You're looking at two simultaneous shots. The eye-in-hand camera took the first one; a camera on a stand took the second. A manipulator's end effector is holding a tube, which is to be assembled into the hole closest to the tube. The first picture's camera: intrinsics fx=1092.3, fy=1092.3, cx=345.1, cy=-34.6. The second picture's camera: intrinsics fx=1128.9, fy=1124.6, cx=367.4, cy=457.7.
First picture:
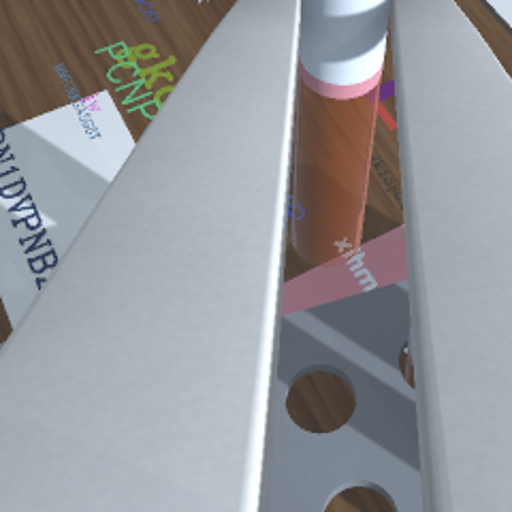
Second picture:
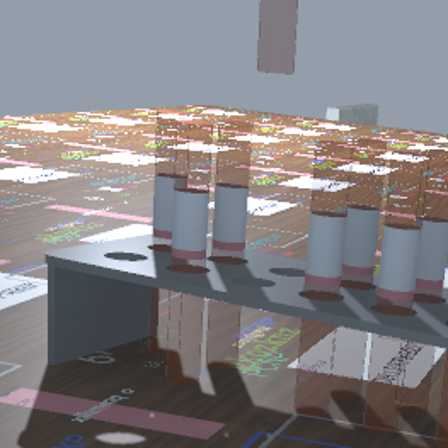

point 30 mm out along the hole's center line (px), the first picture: (321, 324)
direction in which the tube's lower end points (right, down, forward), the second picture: [-0.08, 0.95, 0.31]
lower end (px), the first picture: (325, 239)
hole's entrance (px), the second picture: (253, 282)
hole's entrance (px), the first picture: (320, 398)
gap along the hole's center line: 64.6 mm
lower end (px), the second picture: (275, 73)
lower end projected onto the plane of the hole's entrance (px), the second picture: (261, 280)
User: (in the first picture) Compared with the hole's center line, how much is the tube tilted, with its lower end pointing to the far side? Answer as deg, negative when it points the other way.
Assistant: 0
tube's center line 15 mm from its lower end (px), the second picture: (278, 21)
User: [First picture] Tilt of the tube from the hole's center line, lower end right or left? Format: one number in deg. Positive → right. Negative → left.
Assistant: -2
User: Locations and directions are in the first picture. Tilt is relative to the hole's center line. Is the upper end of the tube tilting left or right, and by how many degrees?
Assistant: Right, 2 degrees
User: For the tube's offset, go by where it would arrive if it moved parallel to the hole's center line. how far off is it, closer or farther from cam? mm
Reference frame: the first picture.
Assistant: closer, 3.9 mm
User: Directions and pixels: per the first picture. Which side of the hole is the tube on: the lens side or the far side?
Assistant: the lens side
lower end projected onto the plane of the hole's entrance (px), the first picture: (322, 416)
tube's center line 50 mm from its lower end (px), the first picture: (343, 29)
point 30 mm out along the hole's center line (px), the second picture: (259, 188)
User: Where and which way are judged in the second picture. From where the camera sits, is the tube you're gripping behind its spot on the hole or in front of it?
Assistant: Behind
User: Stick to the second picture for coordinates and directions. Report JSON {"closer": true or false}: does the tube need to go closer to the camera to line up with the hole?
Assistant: {"closer": true}
